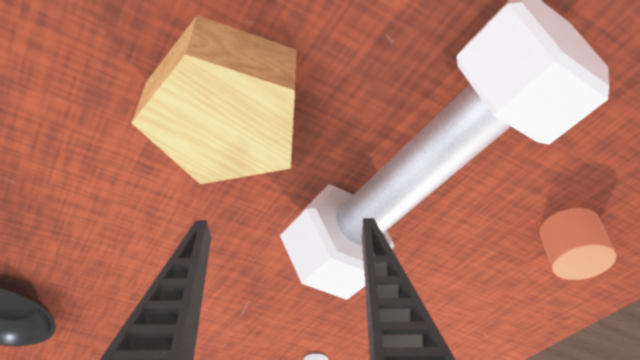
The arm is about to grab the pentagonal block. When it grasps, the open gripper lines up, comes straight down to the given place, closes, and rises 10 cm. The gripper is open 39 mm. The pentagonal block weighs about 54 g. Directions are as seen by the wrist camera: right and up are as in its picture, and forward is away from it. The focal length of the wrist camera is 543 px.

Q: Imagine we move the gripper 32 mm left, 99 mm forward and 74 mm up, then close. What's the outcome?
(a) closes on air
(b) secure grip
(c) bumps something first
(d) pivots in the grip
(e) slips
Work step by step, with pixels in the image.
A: Open fingertips: [183, 40] and [272, 38]
Their height above the table: -8 mm
Way in: a finger hits the pentagonal block at [169, 98].
Answer: c
